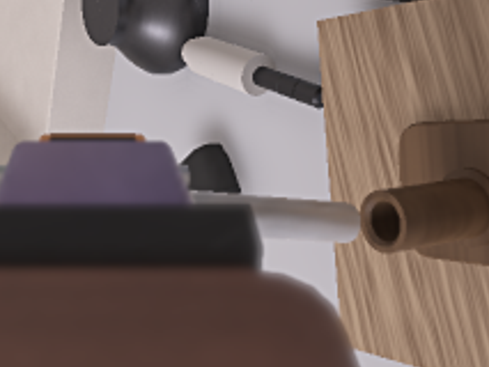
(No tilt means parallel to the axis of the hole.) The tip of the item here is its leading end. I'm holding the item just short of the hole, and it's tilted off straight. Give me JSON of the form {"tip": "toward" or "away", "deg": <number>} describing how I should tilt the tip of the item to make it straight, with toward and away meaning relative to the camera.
{"tip": "toward", "deg": 5.6}
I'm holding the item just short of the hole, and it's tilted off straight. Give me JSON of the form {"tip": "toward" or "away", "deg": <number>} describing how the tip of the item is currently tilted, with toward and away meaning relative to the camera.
{"tip": "away", "deg": 5.6}
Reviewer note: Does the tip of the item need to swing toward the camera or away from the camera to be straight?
The tip needs to swing 5.6° toward the camera.
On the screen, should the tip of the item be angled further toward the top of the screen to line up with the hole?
Yes
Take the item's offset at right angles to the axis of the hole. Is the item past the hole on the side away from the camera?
Yes
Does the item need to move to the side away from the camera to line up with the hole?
No
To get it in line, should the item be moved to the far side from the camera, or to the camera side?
To the camera side, 1.1 mm.
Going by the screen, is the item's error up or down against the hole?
The error is up on the screen.
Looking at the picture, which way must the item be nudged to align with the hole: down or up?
Down
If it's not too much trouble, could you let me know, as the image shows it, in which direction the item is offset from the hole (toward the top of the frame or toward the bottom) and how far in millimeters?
Toward the top of the frame, 1.0 mm
